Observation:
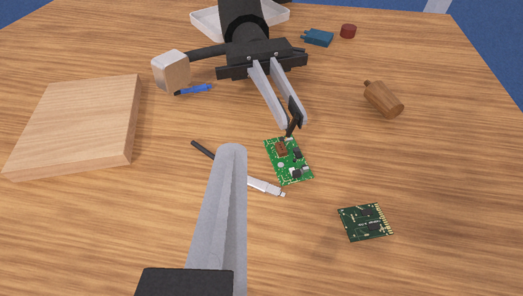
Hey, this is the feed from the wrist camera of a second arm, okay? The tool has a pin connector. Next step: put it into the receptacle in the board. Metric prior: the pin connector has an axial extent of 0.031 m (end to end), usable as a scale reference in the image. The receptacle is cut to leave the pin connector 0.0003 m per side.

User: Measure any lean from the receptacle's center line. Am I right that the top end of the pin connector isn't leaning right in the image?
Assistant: No
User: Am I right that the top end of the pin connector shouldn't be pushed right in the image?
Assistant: Yes
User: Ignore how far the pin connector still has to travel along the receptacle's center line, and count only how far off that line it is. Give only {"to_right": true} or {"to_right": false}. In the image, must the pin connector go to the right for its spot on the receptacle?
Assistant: {"to_right": false}
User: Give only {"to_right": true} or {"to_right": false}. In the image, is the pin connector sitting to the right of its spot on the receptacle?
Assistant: {"to_right": true}
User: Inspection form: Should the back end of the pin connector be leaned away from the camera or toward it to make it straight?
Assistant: The back end should be leaned 9° toward the camera.
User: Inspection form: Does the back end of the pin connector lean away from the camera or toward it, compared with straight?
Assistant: The back end leans 9° away from the camera.
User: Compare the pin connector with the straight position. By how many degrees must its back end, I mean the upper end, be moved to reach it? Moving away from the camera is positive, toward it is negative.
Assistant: -9°
